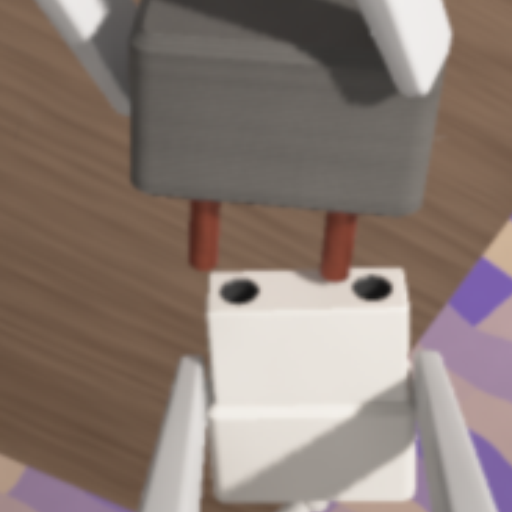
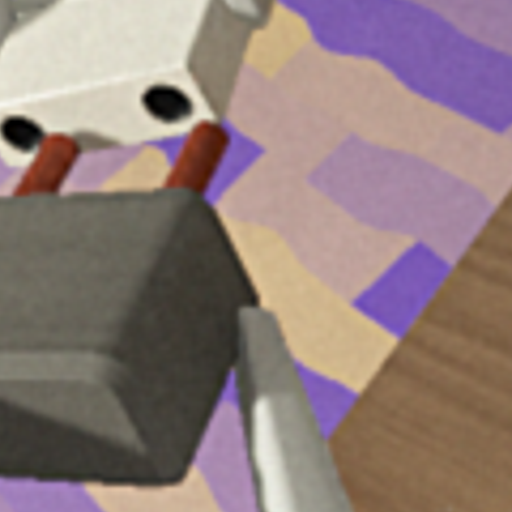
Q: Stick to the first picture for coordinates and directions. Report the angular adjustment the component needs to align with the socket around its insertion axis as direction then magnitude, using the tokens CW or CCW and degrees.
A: CCW 3
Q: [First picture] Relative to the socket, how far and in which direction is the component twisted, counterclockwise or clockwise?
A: It's twisted 3° clockwise.
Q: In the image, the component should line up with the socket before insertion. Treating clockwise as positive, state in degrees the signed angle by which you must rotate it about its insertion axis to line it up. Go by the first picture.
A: -3°
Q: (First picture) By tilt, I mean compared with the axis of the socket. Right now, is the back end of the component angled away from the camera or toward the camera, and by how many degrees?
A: Toward the camera, 2 degrees
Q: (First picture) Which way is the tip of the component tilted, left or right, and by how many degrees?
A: Left, 6 degrees
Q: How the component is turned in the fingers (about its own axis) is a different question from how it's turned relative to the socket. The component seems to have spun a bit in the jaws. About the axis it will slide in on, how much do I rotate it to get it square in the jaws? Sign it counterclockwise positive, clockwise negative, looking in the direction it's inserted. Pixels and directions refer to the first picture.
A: -26°
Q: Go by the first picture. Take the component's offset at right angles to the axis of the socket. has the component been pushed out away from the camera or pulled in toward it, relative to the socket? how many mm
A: pushed out away from the camera, 2 mm
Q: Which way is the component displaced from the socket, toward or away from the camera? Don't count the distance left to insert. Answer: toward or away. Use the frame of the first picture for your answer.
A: away
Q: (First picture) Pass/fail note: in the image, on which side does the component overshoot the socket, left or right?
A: Left
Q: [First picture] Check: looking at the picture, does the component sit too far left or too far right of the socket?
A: Too far left
